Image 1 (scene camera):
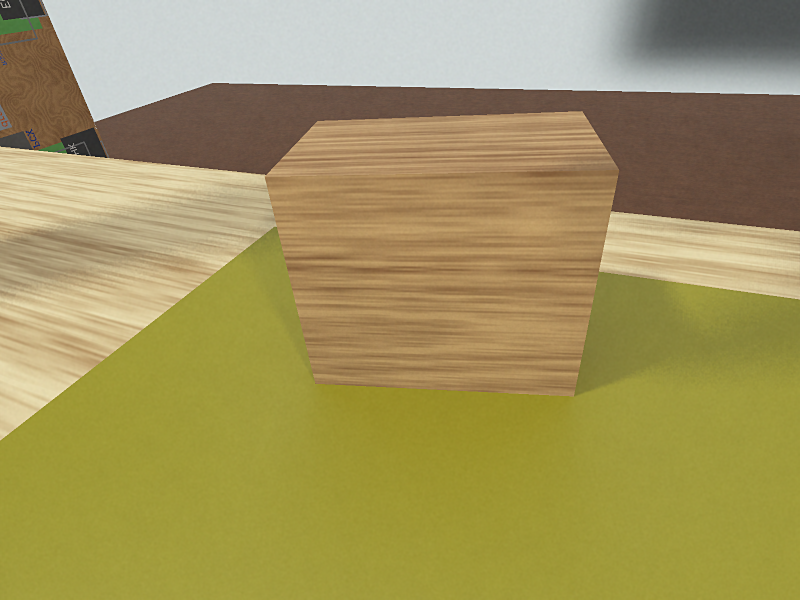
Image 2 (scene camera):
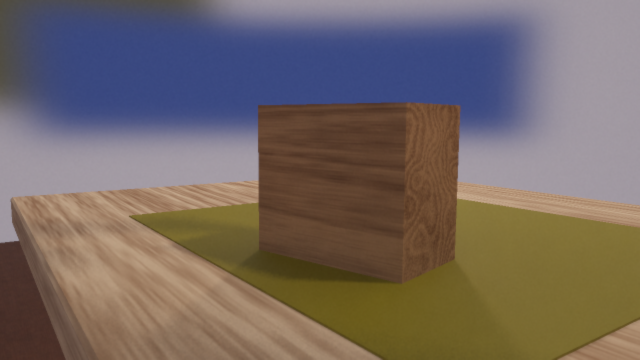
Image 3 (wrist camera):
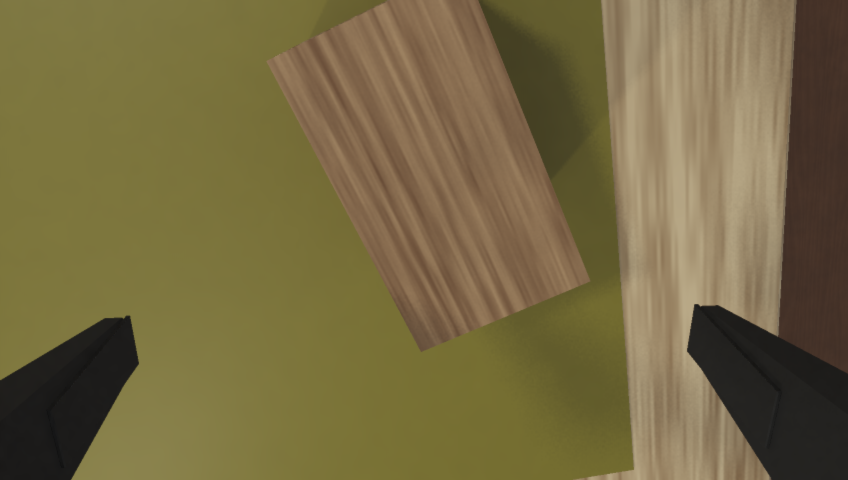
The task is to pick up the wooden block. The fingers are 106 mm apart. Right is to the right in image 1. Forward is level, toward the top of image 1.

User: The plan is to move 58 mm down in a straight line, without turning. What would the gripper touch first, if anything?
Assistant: Nothing
